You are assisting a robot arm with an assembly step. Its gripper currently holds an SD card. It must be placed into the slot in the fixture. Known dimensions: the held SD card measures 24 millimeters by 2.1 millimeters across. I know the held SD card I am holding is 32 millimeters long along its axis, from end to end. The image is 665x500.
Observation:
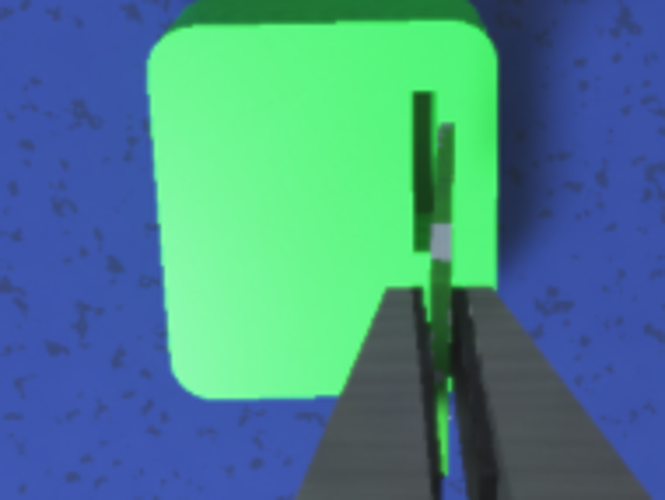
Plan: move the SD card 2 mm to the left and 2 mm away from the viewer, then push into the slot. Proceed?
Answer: Not yet. Swing the SD card's rear end 7° to the right and 6° toward the viewer, pivoting on its leading end. Then make that move, and guide it straight in.
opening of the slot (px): (424, 173)
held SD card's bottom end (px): (445, 201)
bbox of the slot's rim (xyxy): [410, 90, 438, 253]
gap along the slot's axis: 13 mm
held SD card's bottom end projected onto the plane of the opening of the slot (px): (438, 160)
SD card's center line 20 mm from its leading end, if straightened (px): (460, 285)
